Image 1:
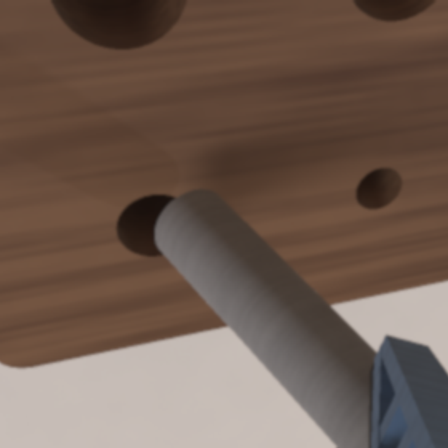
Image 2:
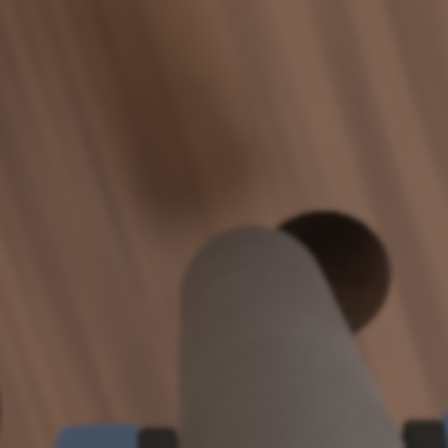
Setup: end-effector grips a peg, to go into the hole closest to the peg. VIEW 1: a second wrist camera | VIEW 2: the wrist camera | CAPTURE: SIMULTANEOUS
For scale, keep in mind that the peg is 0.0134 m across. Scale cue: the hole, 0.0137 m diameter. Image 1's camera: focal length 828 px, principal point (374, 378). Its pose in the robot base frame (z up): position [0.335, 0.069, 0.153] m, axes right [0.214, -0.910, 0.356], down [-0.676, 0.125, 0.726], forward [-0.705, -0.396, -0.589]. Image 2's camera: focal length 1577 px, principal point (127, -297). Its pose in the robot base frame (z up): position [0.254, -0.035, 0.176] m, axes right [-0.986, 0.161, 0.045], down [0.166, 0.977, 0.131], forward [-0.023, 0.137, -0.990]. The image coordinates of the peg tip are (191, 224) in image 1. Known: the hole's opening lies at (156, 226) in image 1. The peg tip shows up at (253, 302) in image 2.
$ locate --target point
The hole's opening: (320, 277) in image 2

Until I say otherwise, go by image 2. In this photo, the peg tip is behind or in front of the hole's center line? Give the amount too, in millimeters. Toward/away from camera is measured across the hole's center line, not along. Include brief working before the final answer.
Image 2: leading end at (253, 302), hole at (320, 277)
Image 1: leading end at (191, 224), hole at (156, 226)
Let g be the gap along the axis, d the offset away from image 2's camera, and s the offset to the right in image 2
s ≈ -6.7 mm
In image 2 it looks 0.2 mm out along the axis: 0.48 g + 0.87 d + 0.04 s = 0.2
In image 1 it looks 1.2 mm out along the axis: 0.63 g - 0.12 d + 0.77 s = 1.2
Solving: g = 9.2 mm, d = -4.6 mm
=> In front, 4.6 mm

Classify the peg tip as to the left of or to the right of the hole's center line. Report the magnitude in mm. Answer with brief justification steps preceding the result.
Leading end at (253, 302), hole at (320, 277)
Gap along the axis ≈ 9.2 mm
Pushed straight in, it lands at (241, 254)
Its miss has a component of 69.7 px to the left
Scale that way ≈ 10.38 px/mm
Offset = 69.7 / 10.38 = 6.7 mm
=> Left, 6.7 mm

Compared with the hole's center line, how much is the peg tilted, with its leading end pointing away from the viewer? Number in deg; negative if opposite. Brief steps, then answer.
If it were straight, the peg would be seen about 29° from end-on
It's seen about 11° from end-on
Its rear end leans 29 - 11 = 18° toward the viewer, so its leading end points away from the viewer
=> +18
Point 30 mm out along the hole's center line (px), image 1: (194, 345)
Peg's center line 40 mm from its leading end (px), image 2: (281, 425)
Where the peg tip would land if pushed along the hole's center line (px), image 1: (179, 191)

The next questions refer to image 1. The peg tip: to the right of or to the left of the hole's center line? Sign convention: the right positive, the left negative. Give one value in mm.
+5.7
